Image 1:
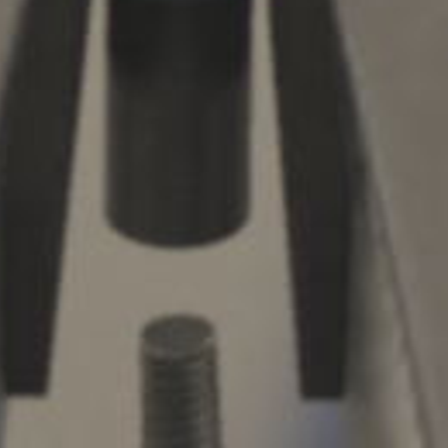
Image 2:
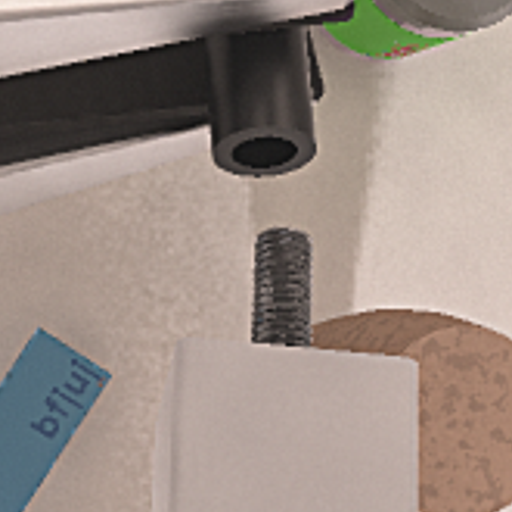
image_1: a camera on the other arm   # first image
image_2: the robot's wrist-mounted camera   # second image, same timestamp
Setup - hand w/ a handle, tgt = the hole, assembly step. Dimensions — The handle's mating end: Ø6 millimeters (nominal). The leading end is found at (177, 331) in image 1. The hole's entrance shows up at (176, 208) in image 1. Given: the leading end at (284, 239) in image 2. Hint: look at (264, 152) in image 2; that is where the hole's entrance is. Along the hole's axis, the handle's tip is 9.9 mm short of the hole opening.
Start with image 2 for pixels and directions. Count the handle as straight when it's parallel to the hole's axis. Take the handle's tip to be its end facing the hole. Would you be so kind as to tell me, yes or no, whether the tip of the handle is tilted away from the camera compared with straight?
Yes
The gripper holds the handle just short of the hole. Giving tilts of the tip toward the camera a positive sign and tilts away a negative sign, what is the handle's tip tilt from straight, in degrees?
-5°
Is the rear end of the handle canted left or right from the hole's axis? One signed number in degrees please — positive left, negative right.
6
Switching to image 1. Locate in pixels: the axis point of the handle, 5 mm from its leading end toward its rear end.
(180, 403)
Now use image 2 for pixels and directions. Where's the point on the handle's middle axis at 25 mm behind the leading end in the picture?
(277, 477)
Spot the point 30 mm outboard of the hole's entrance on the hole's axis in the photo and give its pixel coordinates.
(288, 434)
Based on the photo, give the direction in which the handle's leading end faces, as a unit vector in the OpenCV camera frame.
[0.02, -0.90, 0.44]
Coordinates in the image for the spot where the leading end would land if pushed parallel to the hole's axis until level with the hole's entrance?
(276, 152)
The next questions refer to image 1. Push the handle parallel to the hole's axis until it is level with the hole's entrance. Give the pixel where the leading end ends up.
(179, 199)
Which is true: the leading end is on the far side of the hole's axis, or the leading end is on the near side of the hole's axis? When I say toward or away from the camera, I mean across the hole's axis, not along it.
far side
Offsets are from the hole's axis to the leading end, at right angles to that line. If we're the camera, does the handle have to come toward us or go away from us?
toward us
